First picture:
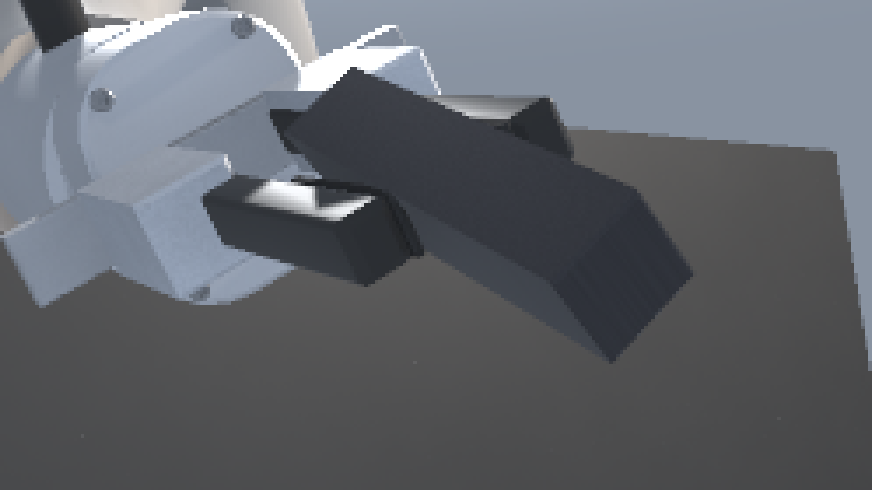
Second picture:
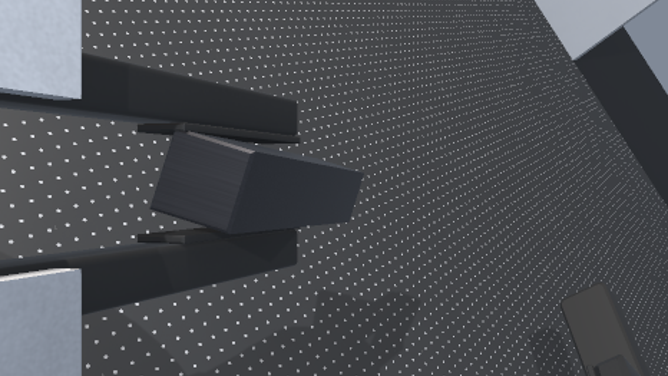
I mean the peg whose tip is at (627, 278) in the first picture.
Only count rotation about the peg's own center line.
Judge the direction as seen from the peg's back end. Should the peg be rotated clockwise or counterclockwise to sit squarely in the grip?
Counterclockwise

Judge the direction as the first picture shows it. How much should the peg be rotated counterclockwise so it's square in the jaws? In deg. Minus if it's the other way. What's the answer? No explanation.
-17

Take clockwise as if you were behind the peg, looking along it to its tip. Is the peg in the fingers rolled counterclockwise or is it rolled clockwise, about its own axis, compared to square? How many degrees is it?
17 deg clockwise
